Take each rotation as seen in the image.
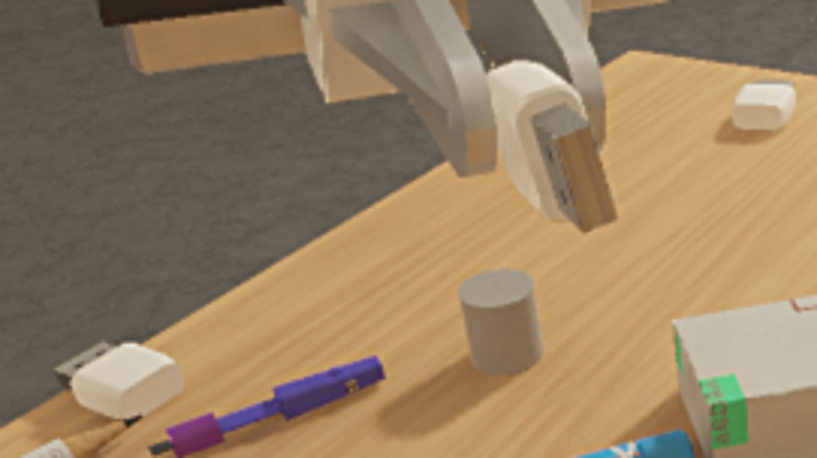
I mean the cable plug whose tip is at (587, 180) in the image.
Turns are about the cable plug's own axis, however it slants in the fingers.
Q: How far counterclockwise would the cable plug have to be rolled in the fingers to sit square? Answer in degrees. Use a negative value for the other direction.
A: -12
